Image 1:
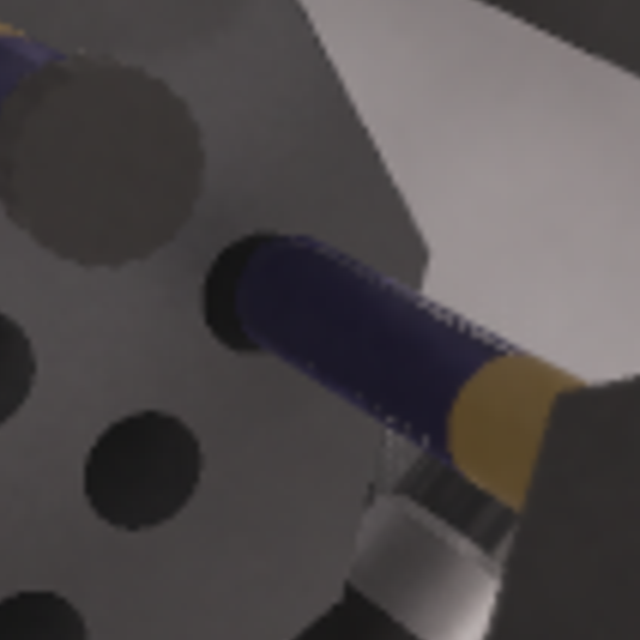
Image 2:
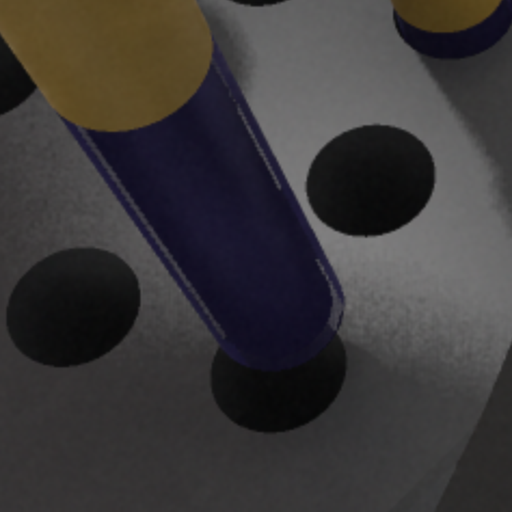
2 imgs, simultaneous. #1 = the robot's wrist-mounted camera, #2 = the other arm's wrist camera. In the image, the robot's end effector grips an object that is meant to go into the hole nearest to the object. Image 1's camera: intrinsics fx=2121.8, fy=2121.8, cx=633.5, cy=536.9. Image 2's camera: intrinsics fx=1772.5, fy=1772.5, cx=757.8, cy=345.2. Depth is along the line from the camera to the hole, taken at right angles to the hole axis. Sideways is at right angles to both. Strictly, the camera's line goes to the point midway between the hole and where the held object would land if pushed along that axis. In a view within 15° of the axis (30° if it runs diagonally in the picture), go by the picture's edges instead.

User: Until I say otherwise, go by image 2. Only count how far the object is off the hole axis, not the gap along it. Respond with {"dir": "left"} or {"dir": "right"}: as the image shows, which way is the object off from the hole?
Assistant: {"dir": "right"}

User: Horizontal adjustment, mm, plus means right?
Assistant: -3 mm
